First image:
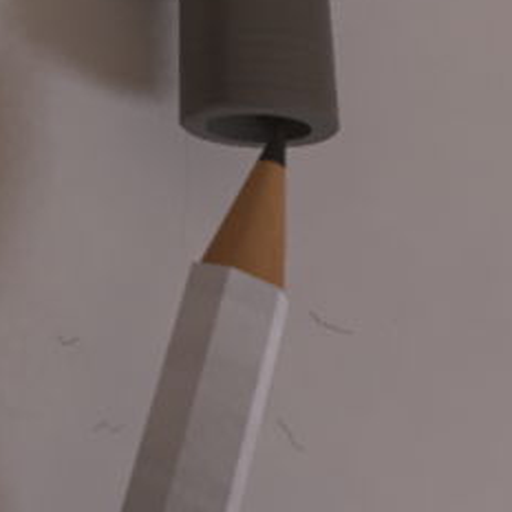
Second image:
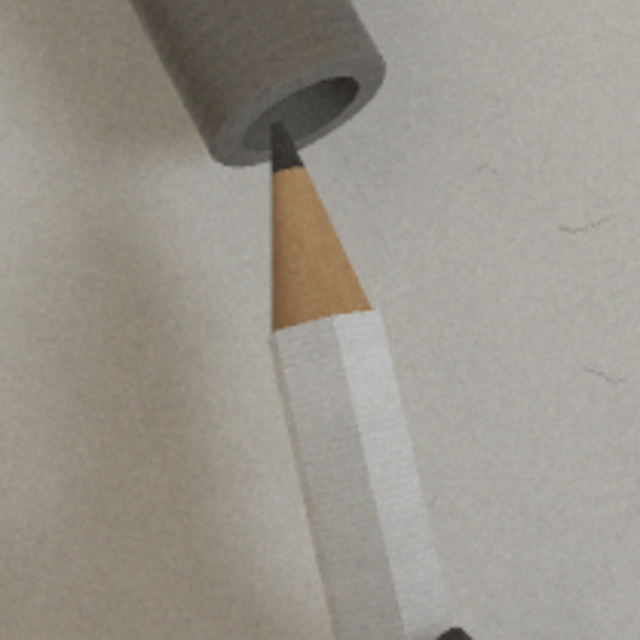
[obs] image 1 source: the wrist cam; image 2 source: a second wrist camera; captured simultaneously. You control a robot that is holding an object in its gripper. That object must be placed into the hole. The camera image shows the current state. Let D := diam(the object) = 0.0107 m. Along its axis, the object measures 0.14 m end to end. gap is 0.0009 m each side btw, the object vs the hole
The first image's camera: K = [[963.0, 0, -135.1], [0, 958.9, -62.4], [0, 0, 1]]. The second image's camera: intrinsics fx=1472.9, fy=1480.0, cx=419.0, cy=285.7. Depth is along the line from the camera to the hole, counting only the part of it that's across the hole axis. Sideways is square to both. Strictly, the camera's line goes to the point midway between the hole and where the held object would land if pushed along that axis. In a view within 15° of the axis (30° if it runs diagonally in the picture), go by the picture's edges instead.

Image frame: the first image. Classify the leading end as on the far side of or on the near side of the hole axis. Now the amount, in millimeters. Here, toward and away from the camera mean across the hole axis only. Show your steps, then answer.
The first image: leading end at (280, 130), hole at (257, 128)
The second image: leading end at (277, 123), hole at (301, 115)
Let g be the gap along the axis, d the offset away from the first image's camera, and s the offset to the right in the first image
s ≈ 2.5 mm
In the first image it looks 0.1 mm out along the axis: 0.96 g + 0.28 d = 0.1
In the second image it looks -2.2 mm across the axis (right is positive): 0.57 d + 0.82 s = -2.2
Solving: g = 2.3 mm, d = -7.5 mm
=> 7.5 mm to the near side

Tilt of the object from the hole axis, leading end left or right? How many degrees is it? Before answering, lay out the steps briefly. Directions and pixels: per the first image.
Leading end at (280, 130)
30 mm back along its center line: (211, 389)
If it were straight, that would be at (294, 414)
The difference has a component of 82.5 px left
At about 10.51 px/mm, that's 82.5 / 10.51 = 7.8 mm
Its tail end leans asin(7.8 / 30) = 15° that way, so its leading end points right
=> 15° right
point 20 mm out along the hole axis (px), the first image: (264, 297)
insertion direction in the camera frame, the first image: [0.14, -0.89, 0.43]
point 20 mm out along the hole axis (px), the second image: (402, 298)
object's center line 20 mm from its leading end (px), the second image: (327, 343)
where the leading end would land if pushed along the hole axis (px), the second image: (265, 101)
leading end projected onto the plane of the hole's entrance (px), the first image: (279, 111)

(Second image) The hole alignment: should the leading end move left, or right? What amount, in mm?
2.3 mm right

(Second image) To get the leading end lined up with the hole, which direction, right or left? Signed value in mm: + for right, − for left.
+2.3
